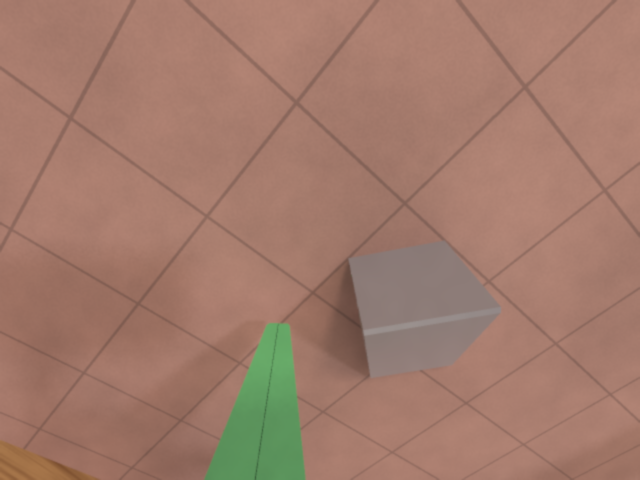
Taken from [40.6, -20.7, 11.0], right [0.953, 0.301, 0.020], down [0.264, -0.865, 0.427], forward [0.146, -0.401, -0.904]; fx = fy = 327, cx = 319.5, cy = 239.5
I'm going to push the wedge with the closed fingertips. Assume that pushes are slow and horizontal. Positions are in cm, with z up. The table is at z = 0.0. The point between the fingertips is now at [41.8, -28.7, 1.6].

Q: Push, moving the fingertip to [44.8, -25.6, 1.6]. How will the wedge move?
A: It slides, and turns clockwise by about 25° (seen from above).

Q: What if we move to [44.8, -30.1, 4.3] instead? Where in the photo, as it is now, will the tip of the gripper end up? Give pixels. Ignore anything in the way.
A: [351, 438]

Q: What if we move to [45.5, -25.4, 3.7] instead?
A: [430, 321]

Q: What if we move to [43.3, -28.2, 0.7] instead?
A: [322, 313]

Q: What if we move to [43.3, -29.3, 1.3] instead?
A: [312, 344]

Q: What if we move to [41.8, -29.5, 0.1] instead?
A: [277, 318]
